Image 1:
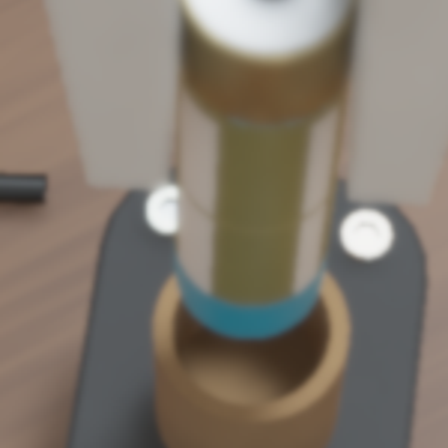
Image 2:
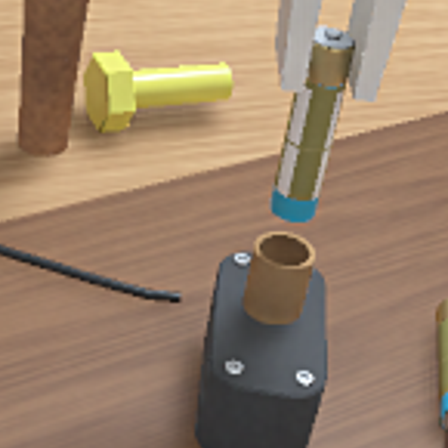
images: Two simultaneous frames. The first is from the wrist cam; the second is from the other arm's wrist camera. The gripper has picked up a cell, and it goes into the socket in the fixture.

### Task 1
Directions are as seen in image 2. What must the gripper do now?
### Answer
It's lined up and straight, so slide it straight in.
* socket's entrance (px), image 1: [251, 328]
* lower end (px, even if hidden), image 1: [249, 270]
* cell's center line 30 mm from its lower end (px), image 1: [263, 83]
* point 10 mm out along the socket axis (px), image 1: [254, 278]
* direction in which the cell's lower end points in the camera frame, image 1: [-0.06, 0.46, 0.89]
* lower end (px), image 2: [292, 210]
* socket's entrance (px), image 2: [285, 250]
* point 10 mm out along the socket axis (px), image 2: [293, 214]
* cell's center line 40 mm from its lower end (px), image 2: [327, 54]
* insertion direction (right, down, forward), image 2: [-0.12, 0.83, 0.55]
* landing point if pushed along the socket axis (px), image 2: [283, 249]
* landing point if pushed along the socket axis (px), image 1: [246, 326]
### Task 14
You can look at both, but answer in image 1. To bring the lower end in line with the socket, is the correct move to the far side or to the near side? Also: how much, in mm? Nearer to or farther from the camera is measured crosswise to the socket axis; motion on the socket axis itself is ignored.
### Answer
near side, 0.2 mm
